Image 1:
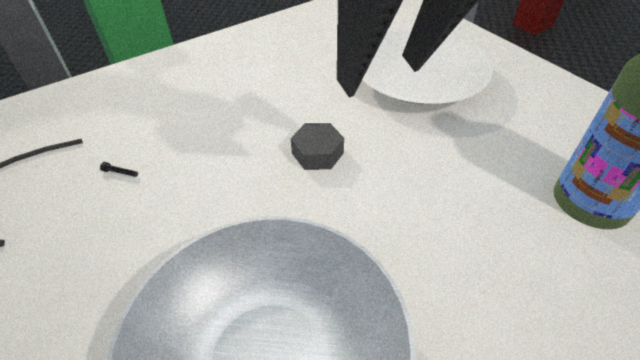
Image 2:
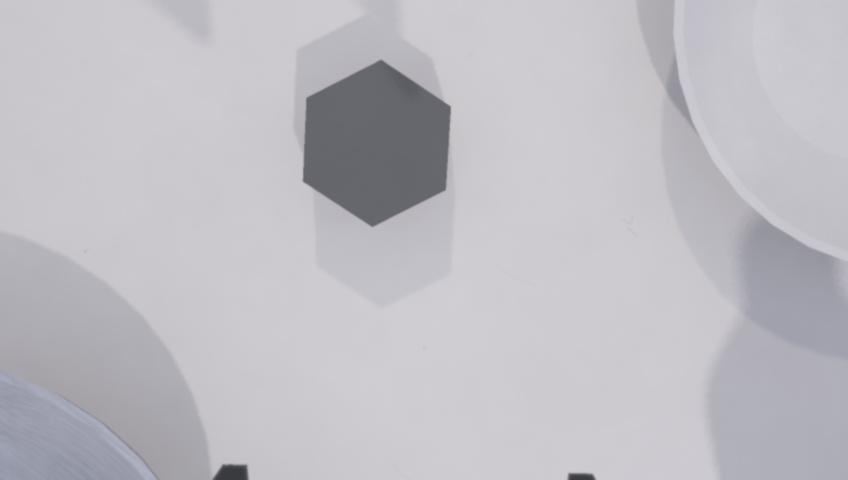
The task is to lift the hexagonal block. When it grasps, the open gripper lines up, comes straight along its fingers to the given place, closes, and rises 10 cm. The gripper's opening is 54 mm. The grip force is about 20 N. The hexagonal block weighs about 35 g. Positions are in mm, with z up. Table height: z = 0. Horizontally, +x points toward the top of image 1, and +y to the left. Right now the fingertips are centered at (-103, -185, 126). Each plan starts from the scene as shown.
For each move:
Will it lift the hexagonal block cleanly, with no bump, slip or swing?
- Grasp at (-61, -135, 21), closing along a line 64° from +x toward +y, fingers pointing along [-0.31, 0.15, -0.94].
Yes
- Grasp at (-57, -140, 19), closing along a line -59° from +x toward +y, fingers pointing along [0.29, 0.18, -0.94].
Yes
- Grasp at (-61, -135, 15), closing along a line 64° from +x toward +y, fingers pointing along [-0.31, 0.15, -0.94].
Yes
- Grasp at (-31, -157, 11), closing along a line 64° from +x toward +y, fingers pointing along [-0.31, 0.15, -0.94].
No
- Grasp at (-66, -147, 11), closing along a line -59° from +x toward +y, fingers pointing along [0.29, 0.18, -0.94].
Yes
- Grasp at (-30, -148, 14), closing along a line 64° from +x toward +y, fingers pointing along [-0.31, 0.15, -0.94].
No
